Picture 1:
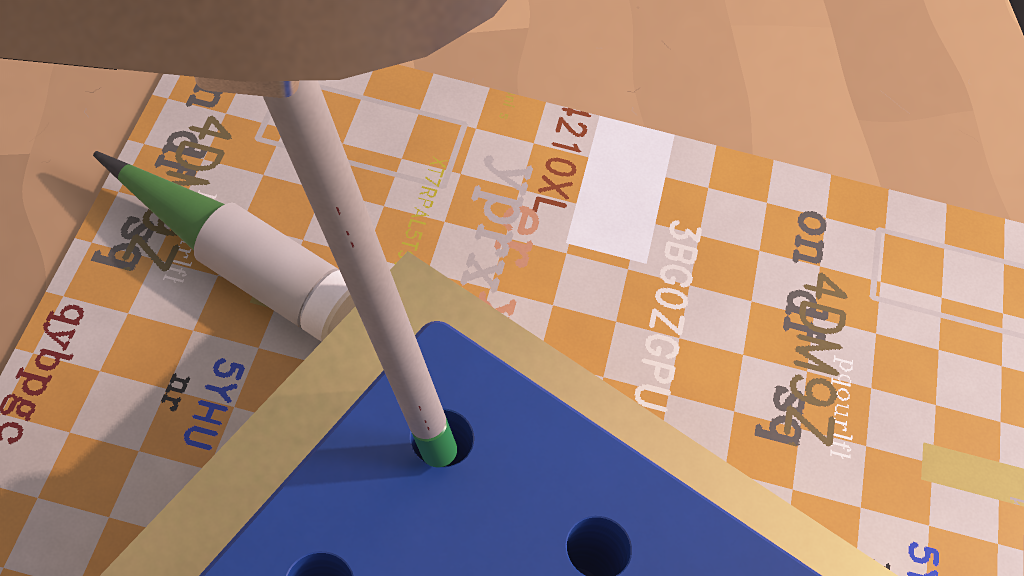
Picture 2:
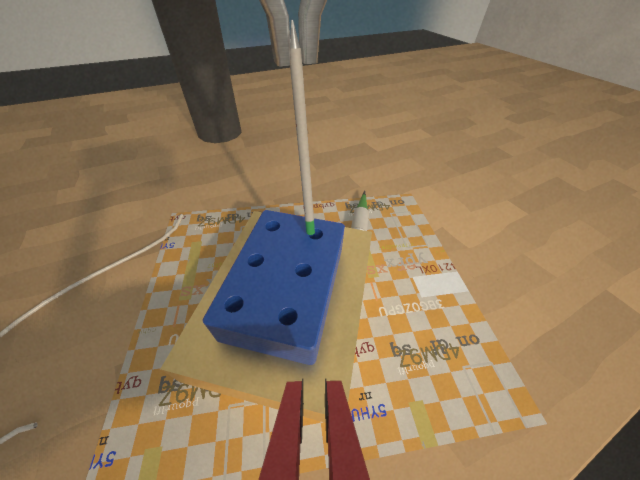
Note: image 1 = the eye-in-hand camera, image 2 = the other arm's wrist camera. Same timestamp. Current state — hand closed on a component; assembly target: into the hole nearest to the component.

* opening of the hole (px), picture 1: (442, 437)
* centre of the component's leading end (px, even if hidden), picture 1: (440, 453)
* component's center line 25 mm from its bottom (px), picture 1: (415, 392)
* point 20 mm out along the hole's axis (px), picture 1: (447, 391)
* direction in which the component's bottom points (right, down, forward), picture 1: [0.13, 0.54, 0.83]
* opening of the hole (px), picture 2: (315, 233)
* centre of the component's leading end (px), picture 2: (310, 233)
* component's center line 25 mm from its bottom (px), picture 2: (308, 206)
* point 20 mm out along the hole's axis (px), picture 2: (315, 216)
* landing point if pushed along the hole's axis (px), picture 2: (310, 234)
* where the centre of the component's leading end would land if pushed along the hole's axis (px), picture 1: (439, 456)

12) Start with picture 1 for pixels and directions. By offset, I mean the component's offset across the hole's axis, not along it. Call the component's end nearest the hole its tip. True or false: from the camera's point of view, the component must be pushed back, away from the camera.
True

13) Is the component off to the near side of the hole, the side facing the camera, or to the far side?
near

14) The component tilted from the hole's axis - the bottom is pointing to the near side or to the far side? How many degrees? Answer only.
0°

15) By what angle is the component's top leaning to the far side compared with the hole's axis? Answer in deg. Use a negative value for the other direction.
0

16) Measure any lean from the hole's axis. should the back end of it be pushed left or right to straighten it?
right

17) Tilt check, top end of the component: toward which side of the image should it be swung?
Right

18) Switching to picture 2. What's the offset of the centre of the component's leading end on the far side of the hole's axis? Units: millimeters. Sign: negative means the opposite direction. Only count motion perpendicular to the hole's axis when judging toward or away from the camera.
-1.2

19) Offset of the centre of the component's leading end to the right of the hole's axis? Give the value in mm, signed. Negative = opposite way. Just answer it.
-4.0
